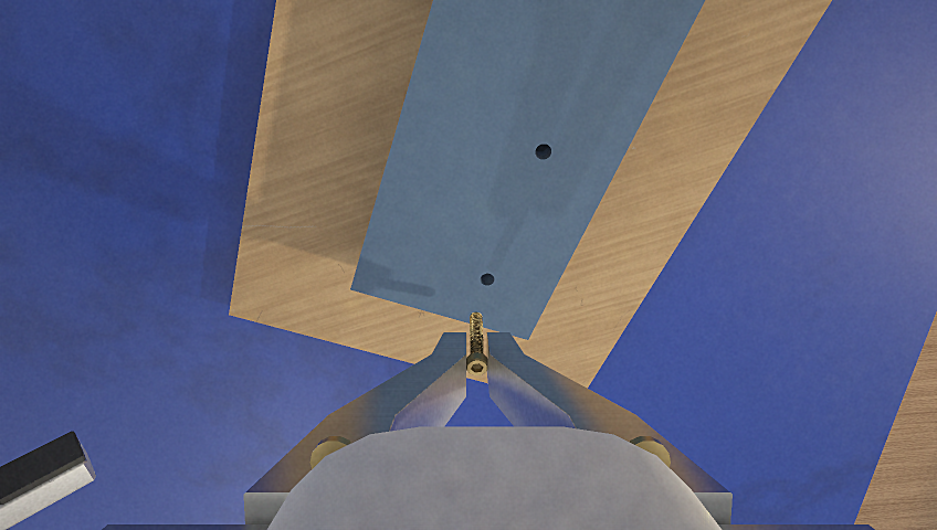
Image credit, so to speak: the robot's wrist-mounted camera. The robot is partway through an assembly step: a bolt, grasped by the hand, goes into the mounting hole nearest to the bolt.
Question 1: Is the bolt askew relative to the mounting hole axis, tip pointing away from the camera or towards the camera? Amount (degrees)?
0.0°

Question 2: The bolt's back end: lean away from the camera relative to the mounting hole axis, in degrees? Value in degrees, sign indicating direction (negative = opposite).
0.0

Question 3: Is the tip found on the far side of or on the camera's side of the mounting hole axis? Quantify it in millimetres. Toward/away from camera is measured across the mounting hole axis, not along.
8 mm to the far side

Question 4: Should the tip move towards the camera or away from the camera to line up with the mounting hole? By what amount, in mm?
8 mm towards

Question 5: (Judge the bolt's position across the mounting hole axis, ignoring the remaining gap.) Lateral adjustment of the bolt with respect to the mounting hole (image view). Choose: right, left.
Right

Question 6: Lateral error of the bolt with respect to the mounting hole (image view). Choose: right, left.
Left

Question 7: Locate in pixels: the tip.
(476,316)

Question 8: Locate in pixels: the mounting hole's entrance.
(487,279)

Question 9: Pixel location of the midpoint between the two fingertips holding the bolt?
(476,351)

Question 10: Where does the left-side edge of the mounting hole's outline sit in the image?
(480,279)

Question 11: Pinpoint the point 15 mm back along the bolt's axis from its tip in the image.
(476,347)

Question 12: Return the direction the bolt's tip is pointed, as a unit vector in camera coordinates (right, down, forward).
[0.00, -0.51, 0.86]

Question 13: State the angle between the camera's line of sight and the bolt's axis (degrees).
36.4

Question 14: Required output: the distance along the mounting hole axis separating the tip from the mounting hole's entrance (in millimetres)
9

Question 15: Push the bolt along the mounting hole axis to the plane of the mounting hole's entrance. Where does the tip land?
(475,300)

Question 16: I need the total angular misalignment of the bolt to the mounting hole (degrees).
0.0
